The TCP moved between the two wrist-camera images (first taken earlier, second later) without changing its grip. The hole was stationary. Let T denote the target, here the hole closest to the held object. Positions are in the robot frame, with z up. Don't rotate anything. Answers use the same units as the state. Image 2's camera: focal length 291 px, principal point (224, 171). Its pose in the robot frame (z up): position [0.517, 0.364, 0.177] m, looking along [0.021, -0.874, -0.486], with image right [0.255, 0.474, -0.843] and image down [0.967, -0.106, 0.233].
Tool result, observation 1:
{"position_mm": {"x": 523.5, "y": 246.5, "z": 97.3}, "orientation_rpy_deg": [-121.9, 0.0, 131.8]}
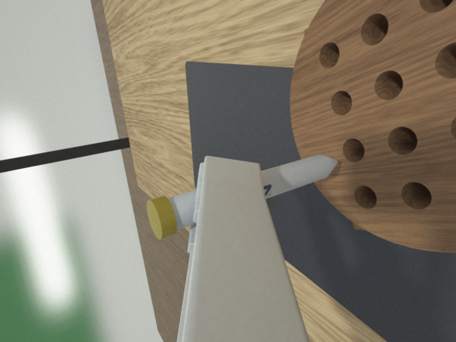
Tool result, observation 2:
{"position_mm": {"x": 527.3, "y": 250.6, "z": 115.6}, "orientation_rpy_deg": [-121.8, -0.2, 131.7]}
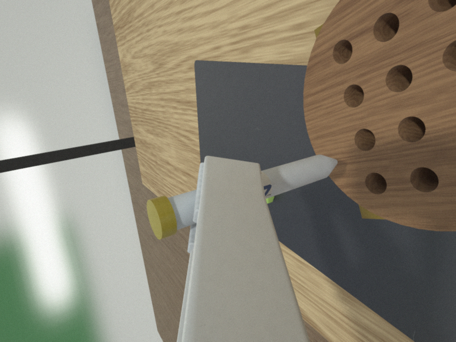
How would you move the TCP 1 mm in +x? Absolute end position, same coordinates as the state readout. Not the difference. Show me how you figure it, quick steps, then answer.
Now at {"x": 527.3, "y": 250.6, "z": 115.6}
Move by {"x": 1.0, "y": 0.0, "z": 0.0}
x: 527.3 + 1.0 = 528.3
y: 250.6 + 0.0 = 250.6
z: 115.6 + 0.0 = 115.6
=> {"x": 528.3, "y": 250.6, "z": 115.6}

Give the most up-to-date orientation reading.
[-121.8, -0.2, 131.7]

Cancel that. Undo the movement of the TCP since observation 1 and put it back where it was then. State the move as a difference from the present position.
{"x": -3.8, "y": -4.1, "z": -18.3}
